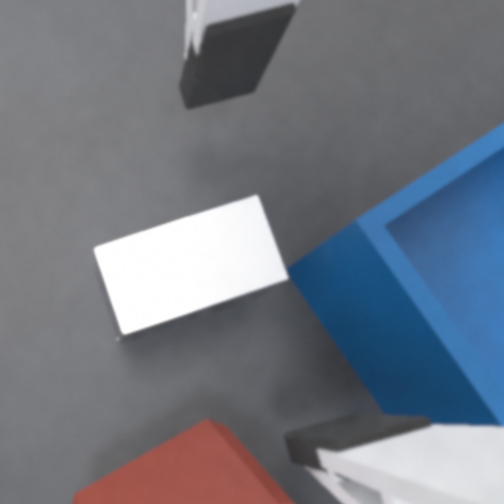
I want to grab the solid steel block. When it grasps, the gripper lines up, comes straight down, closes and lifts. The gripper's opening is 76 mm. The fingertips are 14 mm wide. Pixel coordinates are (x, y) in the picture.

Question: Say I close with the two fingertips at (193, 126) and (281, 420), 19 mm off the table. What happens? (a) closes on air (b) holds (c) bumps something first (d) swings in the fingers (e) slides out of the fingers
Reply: b
